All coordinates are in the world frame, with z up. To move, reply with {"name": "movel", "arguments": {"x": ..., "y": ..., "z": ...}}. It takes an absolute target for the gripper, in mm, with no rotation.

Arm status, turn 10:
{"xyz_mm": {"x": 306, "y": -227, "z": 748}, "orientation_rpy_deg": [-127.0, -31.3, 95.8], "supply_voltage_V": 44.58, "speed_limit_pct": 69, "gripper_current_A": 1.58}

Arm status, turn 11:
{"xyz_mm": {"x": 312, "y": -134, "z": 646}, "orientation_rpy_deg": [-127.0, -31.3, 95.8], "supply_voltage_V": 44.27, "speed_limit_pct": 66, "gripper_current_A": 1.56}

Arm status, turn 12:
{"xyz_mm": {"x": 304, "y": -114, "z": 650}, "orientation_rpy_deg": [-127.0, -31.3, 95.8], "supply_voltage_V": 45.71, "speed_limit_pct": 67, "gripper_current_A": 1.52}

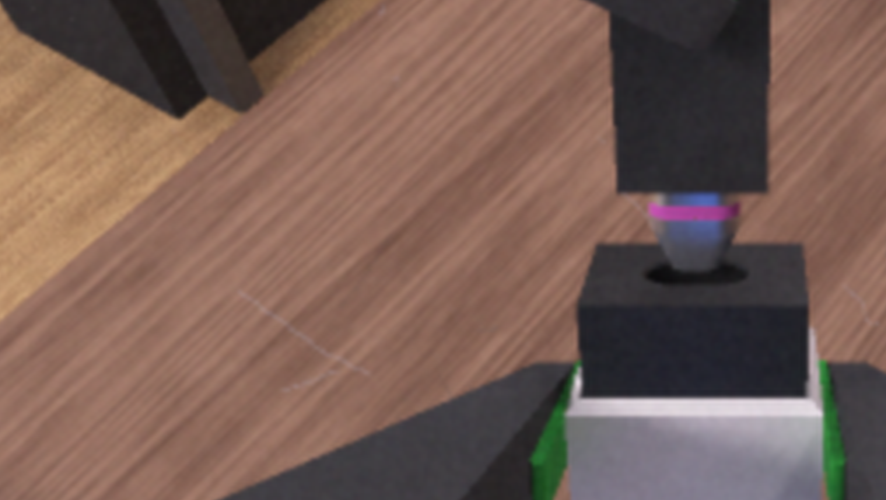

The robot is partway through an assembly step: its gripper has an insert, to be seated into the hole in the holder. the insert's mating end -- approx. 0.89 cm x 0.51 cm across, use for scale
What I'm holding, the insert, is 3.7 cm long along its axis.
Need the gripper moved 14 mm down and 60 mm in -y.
{"name": "movel", "arguments": {"x": 304, "y": -174, "z": 636}}

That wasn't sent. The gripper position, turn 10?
{"x": 306, "y": -227, "z": 748}
